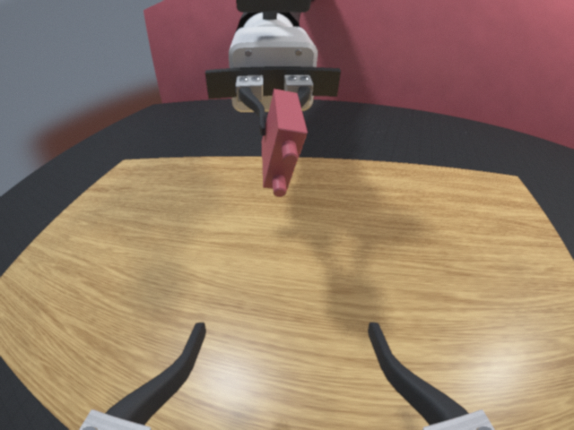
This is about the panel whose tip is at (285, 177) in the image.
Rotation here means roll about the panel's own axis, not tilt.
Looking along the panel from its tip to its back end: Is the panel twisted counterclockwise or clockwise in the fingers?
clockwise
